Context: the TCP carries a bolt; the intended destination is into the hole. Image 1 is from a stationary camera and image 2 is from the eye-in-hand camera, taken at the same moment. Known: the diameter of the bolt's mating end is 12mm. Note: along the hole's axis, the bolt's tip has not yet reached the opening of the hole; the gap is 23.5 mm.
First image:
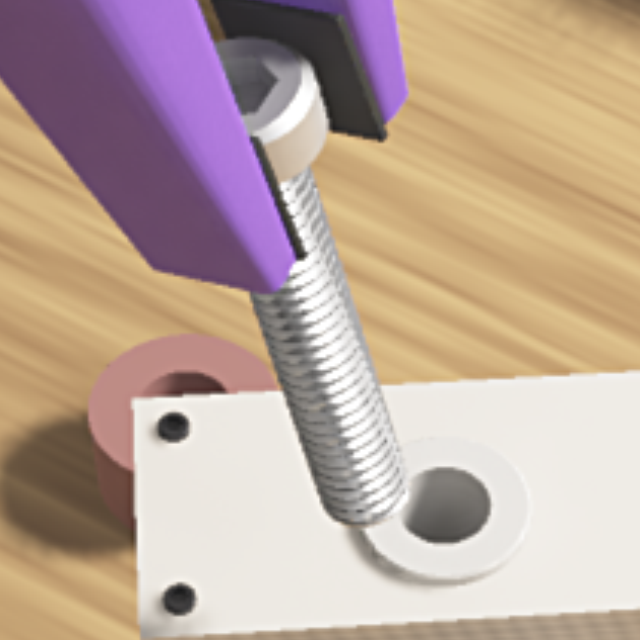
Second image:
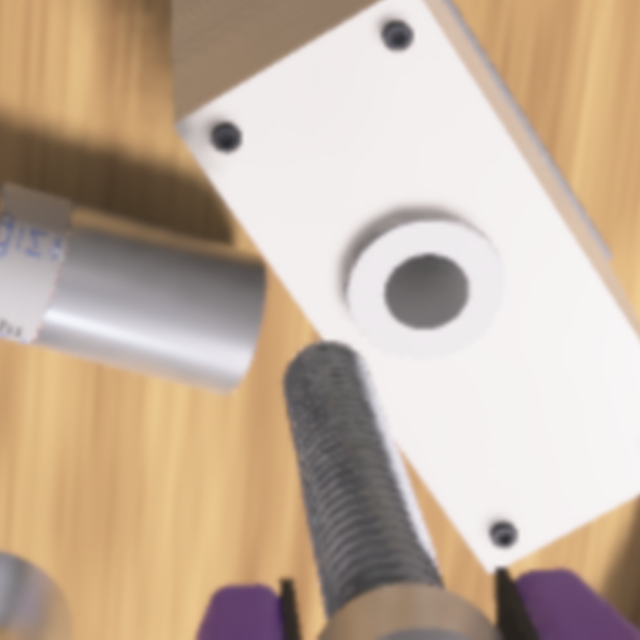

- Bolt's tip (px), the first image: (366, 494)
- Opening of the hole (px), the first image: (444, 505)
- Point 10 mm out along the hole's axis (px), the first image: (443, 463)
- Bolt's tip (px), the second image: (326, 382)
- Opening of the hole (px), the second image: (426, 292)
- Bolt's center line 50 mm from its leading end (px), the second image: (383, 594)
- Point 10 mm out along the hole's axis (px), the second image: (438, 331)
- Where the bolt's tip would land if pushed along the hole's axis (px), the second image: (310, 284)
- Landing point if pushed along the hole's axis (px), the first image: (372, 593)
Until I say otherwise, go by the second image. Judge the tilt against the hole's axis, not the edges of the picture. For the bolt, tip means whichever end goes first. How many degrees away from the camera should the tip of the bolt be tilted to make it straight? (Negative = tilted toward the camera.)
-11°
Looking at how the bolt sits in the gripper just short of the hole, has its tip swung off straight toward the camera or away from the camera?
Its tip has swung 11° away from the camera.
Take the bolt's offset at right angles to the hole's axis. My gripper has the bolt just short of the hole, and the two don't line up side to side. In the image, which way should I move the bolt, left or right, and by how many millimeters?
Right, 16.2 mm
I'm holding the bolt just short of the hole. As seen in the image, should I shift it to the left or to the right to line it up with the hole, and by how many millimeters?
To the right, 16.2 mm
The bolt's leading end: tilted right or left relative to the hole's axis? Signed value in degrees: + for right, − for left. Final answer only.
-3
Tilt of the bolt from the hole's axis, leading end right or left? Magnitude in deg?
Left, 3°
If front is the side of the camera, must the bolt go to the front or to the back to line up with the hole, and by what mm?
To the back, 5.5 mm.
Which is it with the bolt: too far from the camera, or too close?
Too close to the camera, 5.5 mm.
